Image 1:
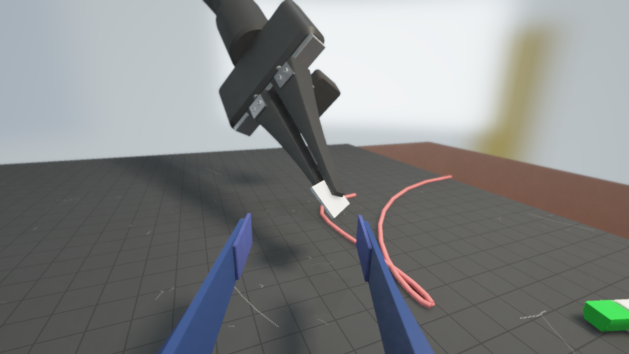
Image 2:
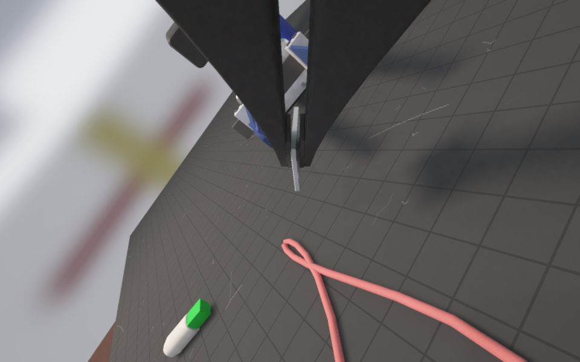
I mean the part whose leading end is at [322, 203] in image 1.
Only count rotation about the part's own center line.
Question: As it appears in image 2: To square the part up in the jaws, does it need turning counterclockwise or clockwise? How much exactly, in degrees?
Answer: 5° clockwise
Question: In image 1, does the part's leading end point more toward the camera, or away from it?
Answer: Toward
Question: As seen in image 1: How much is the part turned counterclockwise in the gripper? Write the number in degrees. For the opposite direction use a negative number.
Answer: -5
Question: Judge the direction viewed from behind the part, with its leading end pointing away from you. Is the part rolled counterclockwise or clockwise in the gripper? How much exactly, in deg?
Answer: 5° counterclockwise
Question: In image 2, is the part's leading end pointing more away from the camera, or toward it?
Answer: Away
